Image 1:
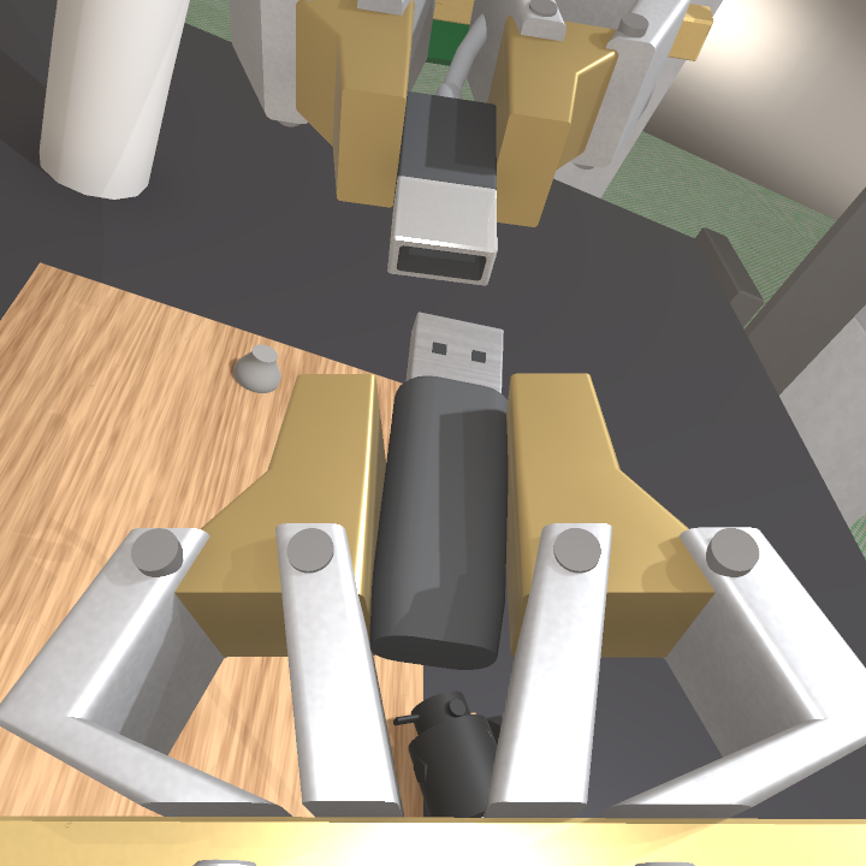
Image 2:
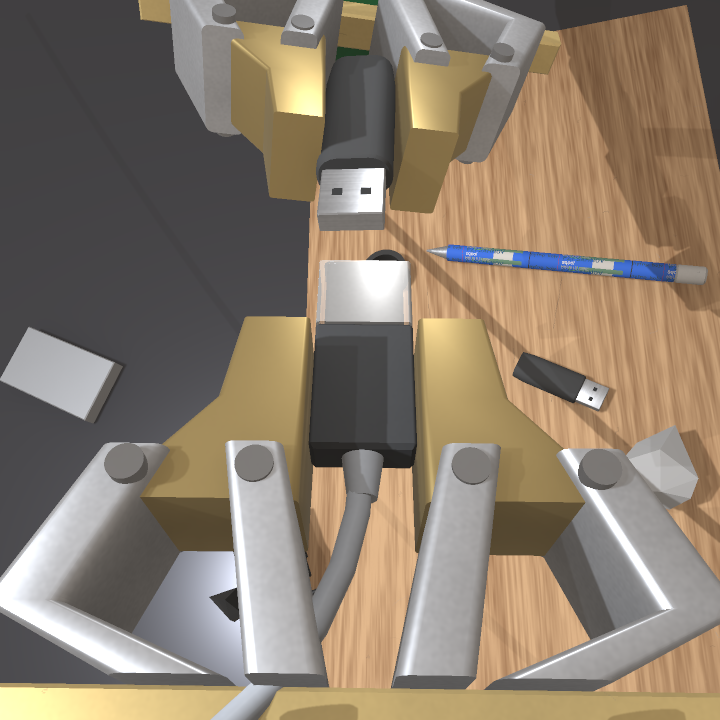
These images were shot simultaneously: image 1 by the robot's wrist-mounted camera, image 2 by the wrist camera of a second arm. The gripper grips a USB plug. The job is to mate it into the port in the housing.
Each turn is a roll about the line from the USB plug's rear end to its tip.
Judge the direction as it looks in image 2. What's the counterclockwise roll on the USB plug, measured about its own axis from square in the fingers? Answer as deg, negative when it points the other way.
13
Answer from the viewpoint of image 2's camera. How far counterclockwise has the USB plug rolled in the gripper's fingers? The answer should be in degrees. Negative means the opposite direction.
13
